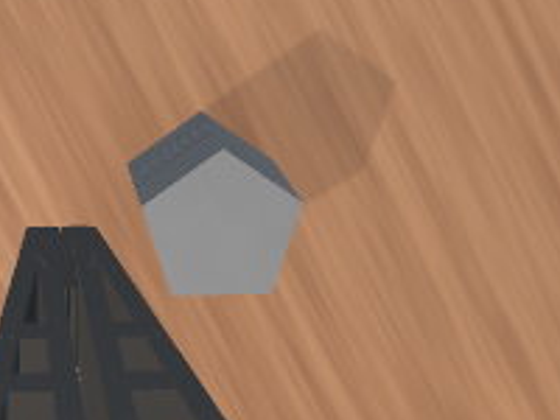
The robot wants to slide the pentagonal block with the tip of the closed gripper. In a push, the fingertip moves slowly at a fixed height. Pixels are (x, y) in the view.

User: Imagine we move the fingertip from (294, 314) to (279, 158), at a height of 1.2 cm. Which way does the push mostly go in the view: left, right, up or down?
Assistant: up

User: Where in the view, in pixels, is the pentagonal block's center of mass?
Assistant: (210, 206)

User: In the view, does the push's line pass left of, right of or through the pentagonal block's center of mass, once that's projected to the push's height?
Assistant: Right of it

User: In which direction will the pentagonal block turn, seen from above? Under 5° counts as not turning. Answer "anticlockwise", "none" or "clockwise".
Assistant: anticlockwise
